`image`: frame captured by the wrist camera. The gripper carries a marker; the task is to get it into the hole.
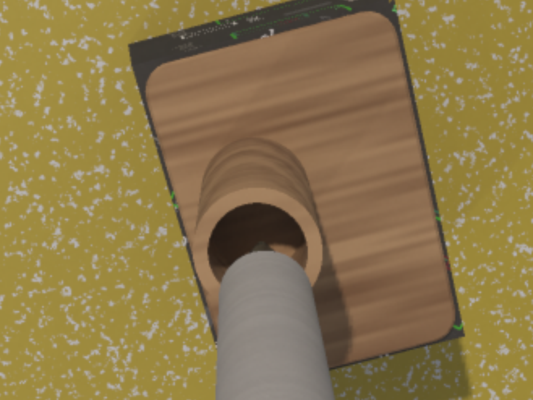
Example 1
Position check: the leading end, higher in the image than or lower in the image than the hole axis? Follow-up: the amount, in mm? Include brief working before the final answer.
Leading end at [261, 245], hole at [257, 252]
Gap along the axis ≈ 24.3 mm
Pushed straight in, it lands at [259, 213]
Its miss has a component of 38.9 px toward the top of the picture
Scale that way ≈ 5.15 px/mm
Offset = 38.9 / 5.15 = 7.6 mm
Answer: higher, 7.6 mm

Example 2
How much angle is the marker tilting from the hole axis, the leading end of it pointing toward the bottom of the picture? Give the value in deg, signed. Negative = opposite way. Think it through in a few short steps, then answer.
Leading end at [261, 245]
50 mm back along its center line: [268, 327]
If it were straight, that would be at [265, 332]
The difference has a component of 4.1 px toward the top of the picture
At about 6.85 px/mm, that's 4.1 / 6.85 = 0.6 mm
Its tail end leans asin(0.6 / 50) = 1° that way, so its leading end points toward the bottom of the picture
Answer: 1

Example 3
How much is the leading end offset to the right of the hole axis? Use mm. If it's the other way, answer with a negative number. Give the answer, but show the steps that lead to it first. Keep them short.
Leading end at [261, 245], hole at [257, 252]
Gap along the axis ≈ 24.3 mm
Pushed straight in, it lands at [259, 213]
Its miss has a component of 3.3 px to the right
Scale that way ≈ 5.19 px/mm
Offset = 3.3 / 5.19 = 0.6 mm
Answer: 0.6

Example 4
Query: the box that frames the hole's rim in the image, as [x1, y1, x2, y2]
[207, 203, 307, 301]

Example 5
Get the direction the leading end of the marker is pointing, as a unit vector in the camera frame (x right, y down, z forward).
[-0.09, -0.42, 0.90]

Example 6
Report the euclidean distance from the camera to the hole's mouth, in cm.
25.9 cm
